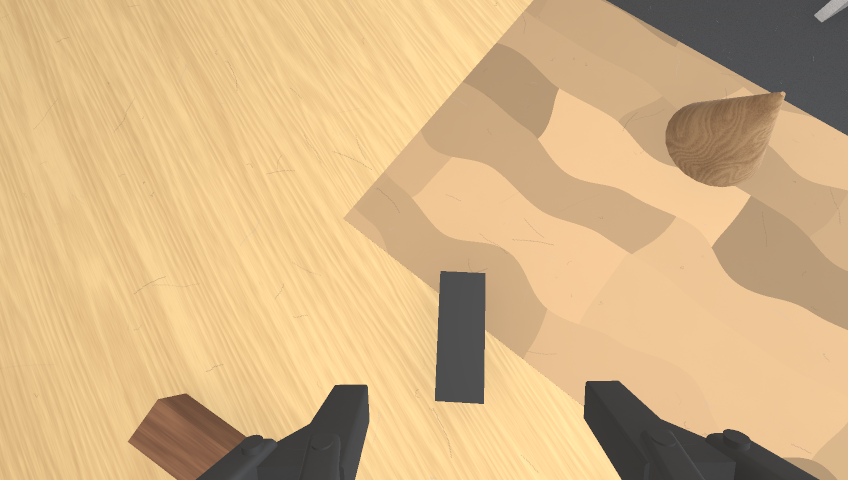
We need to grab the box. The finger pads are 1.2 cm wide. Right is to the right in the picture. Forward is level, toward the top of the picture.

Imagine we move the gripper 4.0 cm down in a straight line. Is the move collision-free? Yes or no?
Yes
